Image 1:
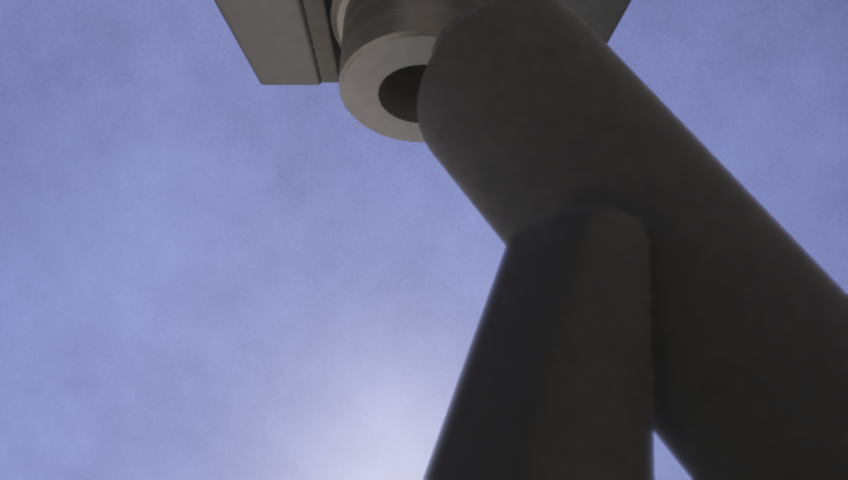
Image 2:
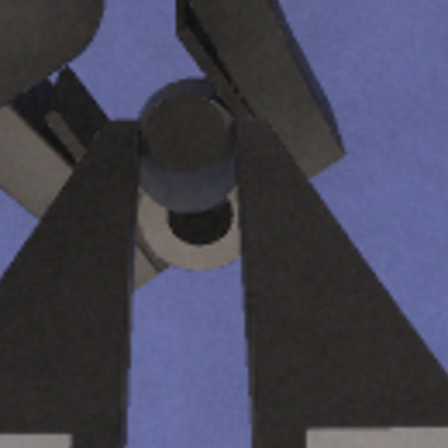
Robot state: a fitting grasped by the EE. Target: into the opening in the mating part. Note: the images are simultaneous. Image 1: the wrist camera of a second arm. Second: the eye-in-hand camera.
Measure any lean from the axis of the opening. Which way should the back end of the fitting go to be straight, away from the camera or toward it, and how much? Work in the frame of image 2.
Away from the camera, 29 degrees.

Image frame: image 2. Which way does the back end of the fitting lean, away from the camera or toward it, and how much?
Toward the camera, 29 degrees.

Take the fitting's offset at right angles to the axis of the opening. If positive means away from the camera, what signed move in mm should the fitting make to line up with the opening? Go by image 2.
+10.4 mm

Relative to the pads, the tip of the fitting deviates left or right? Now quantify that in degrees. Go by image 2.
0°

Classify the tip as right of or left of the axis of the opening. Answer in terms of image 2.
Left

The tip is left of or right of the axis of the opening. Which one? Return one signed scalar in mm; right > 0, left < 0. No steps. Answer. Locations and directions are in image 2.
-1.5
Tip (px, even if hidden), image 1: (474, 55)
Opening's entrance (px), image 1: (422, 96)
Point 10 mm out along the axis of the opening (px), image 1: (422, 177)
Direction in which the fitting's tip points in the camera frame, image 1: [-0.27, -0.62, 0.74]
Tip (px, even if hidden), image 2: (188, 156)
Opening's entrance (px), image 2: (200, 215)
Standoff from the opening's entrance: 3.4 mm
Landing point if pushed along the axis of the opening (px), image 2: (188, 146)
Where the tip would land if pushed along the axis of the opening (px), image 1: (472, 26)
